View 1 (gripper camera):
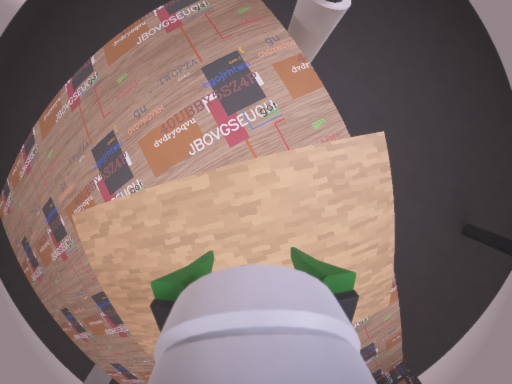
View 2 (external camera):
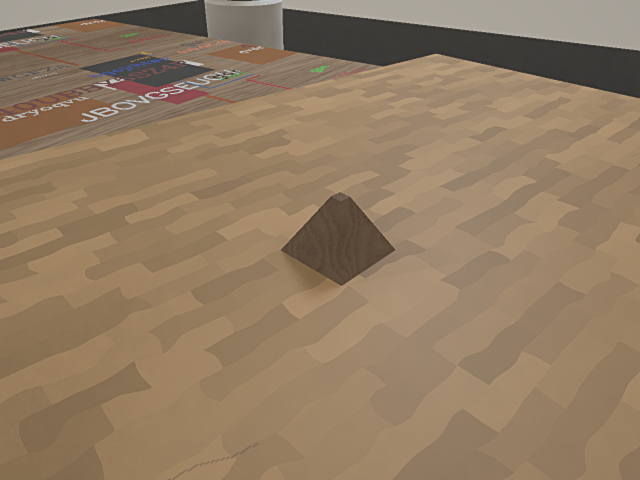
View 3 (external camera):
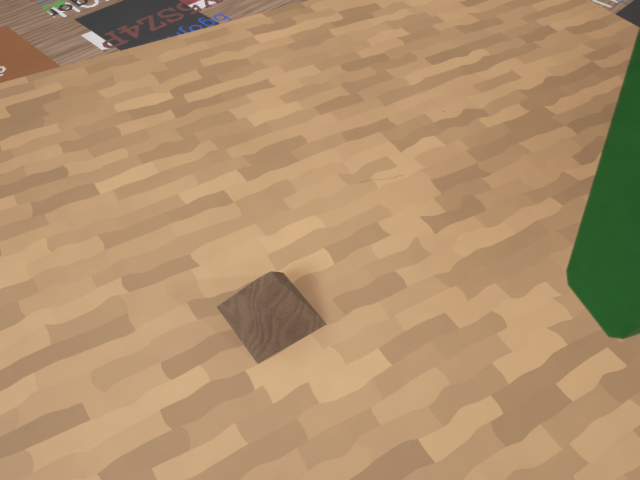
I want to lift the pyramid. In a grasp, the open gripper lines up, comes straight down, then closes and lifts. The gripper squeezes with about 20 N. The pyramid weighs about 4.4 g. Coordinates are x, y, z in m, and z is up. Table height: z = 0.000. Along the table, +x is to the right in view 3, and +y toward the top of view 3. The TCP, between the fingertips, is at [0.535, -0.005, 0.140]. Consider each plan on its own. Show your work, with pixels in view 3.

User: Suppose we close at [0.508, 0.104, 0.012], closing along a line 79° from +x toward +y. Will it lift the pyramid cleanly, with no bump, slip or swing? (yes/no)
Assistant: Open fingertips: [209, 354] and [252, 232]
Their height above the table: 0.012 m
Way in: clear.
The fingers overlap it by 0.001 m from their tips.
They meet a corner or a slope.
That's too steep for friction to hold.
Answer: no

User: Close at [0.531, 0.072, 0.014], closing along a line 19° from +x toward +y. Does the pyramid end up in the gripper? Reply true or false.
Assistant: Open fingertips: [209, 390] and [374, 341]
Their height above the table: 0.014 m
Way in: clear.
Between the pads: nothing. They close 0.018 m to the side of it.
Answer: false
